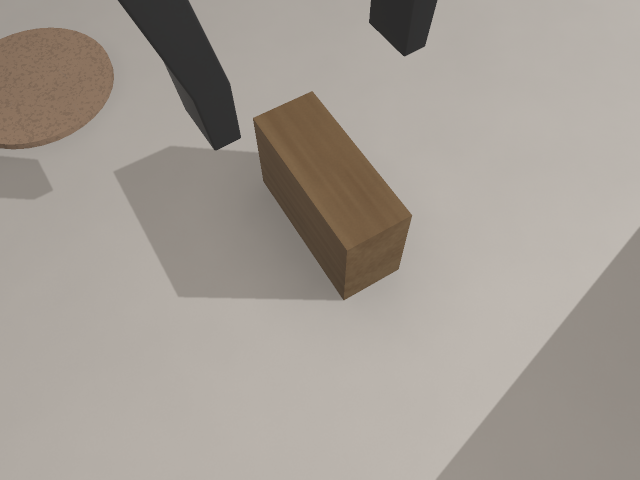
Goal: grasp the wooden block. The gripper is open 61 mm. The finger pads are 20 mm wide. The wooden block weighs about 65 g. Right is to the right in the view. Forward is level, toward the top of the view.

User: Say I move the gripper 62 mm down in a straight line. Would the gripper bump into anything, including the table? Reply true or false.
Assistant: false
